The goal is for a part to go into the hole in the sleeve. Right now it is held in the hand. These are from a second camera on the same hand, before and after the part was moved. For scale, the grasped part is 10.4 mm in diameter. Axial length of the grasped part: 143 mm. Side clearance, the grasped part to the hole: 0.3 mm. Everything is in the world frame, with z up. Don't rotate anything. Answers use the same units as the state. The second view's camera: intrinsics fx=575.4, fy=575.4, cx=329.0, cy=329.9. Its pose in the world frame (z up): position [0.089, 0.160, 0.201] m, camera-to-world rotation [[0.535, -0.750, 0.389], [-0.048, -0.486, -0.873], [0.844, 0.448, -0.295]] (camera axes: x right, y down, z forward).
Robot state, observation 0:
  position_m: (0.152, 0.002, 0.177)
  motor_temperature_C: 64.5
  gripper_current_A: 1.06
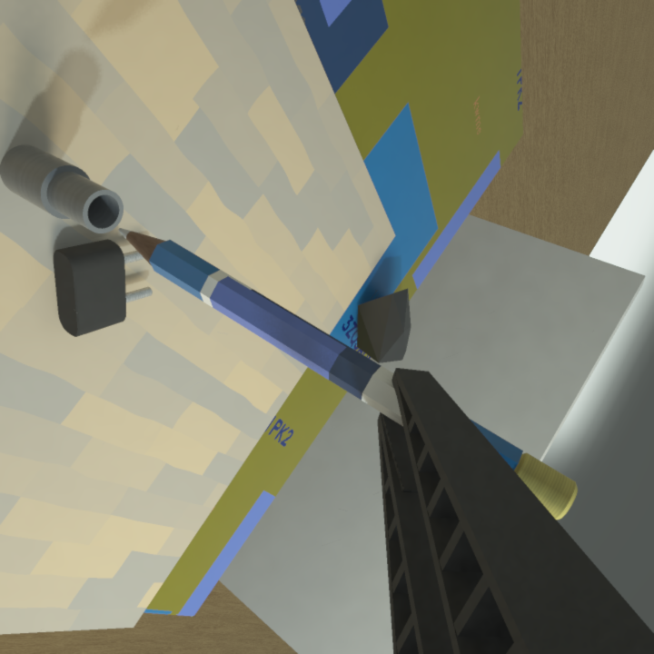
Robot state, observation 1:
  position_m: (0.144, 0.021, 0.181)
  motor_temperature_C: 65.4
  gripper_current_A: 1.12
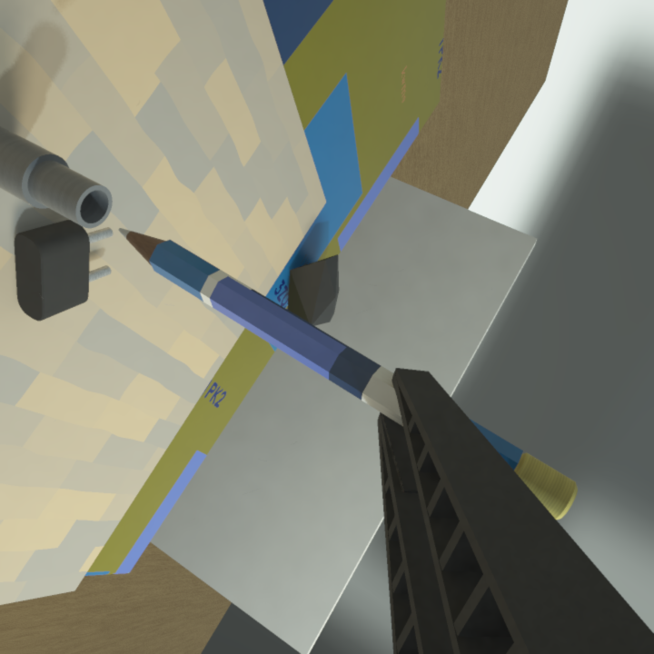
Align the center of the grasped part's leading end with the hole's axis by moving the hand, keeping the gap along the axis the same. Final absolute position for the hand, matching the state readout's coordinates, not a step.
(0.148, 0.019, 0.181)
